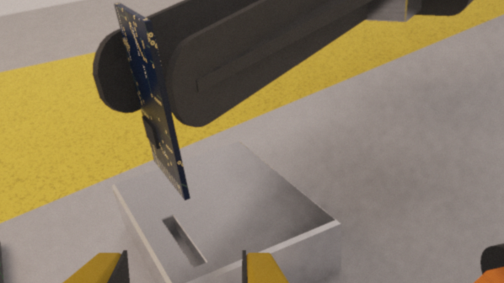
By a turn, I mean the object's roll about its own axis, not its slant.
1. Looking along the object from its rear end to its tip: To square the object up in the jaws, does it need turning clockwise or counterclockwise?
Counterclockwise
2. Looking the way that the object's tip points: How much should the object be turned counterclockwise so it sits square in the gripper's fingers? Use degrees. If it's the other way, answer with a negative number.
29
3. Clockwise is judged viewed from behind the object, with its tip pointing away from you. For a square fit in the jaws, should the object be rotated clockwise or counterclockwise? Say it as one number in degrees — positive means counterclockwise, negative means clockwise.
29
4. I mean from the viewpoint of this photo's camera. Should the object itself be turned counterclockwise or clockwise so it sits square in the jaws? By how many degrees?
Counterclockwise, 29°
